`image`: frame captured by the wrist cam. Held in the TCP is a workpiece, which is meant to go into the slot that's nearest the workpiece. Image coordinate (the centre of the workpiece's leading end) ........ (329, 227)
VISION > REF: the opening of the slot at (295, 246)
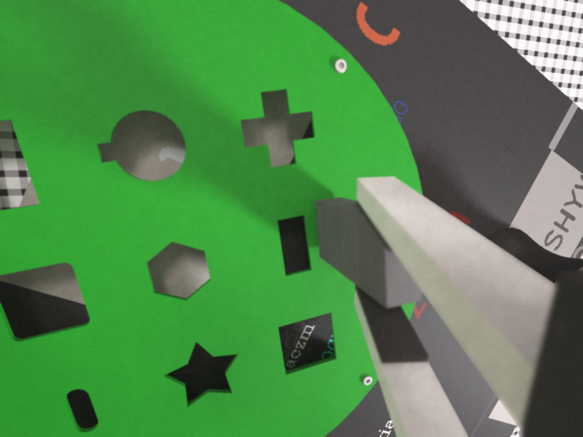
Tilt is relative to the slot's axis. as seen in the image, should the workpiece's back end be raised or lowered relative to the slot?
it should be lowered.
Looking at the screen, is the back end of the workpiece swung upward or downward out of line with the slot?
upward
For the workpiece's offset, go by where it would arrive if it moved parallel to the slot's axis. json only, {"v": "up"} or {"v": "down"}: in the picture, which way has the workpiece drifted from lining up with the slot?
{"v": "up"}
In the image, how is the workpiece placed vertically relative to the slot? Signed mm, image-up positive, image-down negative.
+9.1 mm
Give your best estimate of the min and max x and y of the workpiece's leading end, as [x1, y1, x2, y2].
[315, 197, 343, 256]
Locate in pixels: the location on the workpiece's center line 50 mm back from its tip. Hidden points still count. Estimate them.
(383, 252)
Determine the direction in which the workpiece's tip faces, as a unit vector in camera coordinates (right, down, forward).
[-0.26, -0.15, 0.95]
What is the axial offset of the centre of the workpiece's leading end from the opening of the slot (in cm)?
0.26 cm
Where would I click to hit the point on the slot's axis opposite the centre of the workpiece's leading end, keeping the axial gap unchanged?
(296, 247)
